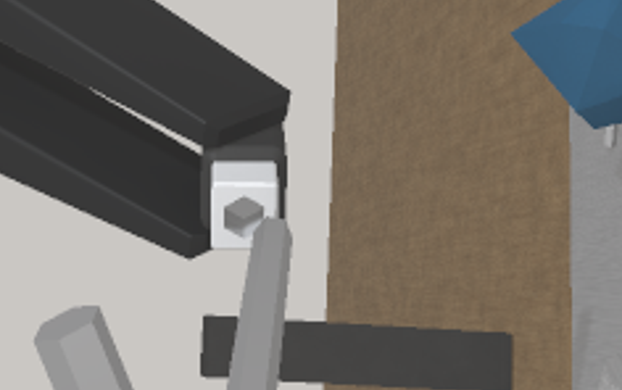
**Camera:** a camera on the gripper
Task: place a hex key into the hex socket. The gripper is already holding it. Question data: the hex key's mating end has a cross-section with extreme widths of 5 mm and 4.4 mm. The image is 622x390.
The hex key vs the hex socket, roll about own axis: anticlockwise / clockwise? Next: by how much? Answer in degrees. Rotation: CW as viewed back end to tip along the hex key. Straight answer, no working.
anticlockwise, 21°
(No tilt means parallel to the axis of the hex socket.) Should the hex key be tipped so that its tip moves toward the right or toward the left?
Its tip should move toward the left.
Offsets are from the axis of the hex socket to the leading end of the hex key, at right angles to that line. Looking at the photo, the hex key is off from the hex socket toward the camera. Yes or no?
No
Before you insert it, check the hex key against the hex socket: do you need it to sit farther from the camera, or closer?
Closer
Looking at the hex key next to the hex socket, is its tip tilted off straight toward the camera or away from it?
Its tip is tilted off away from the camera.
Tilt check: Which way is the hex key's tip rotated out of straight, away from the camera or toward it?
The tip is rotated 3° away from the camera.
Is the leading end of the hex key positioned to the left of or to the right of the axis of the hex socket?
right
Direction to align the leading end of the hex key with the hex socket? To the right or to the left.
left
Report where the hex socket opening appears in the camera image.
(244, 217)
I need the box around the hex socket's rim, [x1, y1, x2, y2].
[224, 197, 264, 237]
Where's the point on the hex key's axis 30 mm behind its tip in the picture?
(258, 342)
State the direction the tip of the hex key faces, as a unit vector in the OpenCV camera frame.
[0.08, -0.17, 0.98]
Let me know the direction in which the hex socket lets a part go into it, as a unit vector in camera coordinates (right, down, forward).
[-0.01, -0.22, 0.97]
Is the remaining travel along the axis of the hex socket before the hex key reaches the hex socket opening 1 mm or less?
yes
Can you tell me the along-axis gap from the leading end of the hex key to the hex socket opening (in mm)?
0.4 mm
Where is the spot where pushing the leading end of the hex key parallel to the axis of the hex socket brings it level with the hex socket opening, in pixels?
(273, 231)
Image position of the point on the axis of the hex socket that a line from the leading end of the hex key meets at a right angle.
(244, 218)
